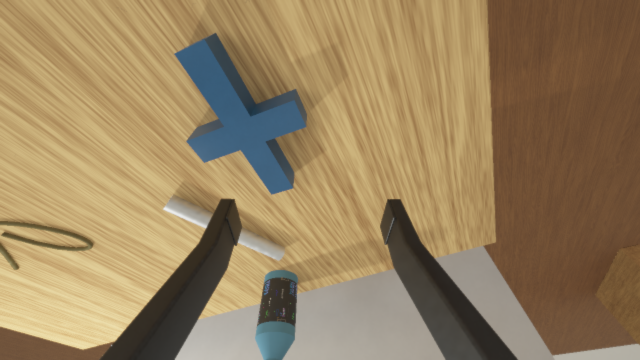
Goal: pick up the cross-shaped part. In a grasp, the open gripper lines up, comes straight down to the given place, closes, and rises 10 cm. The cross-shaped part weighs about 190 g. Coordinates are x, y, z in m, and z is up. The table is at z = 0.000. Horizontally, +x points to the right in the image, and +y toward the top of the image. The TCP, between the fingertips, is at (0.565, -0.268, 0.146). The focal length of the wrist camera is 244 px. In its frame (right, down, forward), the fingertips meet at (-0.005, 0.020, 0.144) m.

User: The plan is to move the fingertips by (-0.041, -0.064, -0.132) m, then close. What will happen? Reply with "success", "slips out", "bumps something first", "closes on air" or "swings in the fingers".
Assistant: success

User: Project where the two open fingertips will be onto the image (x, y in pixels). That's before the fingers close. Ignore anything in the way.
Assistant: (241, 167) and (314, 167)

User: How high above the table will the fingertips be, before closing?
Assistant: 0.015 m

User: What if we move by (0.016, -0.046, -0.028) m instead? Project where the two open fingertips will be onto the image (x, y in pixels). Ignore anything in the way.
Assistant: (280, 225) and (386, 225)

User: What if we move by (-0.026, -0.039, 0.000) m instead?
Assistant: (213, 252) and (337, 251)

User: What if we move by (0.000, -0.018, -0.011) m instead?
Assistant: (248, 219) and (375, 219)

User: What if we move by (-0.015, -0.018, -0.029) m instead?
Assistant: (231, 200) and (349, 200)

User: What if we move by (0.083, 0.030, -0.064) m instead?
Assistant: (367, 115) and (484, 116)

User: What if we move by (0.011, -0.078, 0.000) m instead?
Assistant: (273, 280) and (380, 279)

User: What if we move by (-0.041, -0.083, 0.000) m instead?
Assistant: (209, 284) and (315, 283)

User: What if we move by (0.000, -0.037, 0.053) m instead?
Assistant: (230, 338) and (393, 335)
